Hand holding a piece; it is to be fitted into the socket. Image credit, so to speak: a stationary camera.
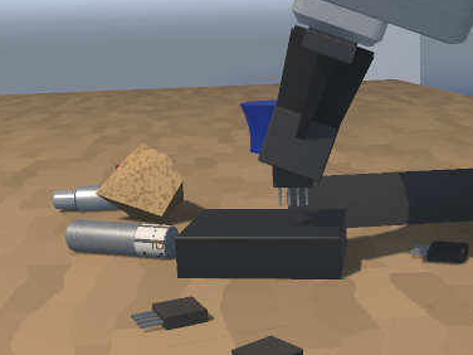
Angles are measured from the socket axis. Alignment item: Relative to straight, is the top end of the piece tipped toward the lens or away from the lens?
The top end is tipped 5° toward the lens.

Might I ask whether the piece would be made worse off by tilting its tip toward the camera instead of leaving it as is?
No

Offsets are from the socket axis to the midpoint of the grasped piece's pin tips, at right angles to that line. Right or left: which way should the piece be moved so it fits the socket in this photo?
left

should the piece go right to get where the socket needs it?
no

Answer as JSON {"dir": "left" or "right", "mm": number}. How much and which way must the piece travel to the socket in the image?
{"dir": "left", "mm": 1.7}

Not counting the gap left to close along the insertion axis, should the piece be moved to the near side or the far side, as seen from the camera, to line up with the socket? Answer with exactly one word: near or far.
far

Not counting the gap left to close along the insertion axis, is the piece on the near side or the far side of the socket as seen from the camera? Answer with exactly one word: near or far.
near

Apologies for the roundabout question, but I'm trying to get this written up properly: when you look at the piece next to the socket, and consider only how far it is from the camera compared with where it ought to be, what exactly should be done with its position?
Move it farther from the camera
